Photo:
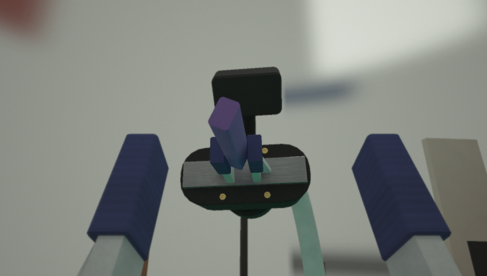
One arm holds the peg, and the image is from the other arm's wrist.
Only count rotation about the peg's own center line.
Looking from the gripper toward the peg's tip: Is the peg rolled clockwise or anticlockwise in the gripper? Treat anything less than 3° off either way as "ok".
anticlockwise
